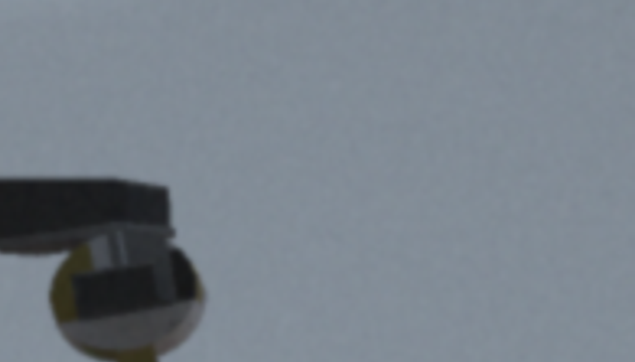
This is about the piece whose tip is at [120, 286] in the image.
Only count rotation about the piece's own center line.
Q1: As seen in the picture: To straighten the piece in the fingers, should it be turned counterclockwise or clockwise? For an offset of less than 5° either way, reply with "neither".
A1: clockwise
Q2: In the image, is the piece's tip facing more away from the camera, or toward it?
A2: toward
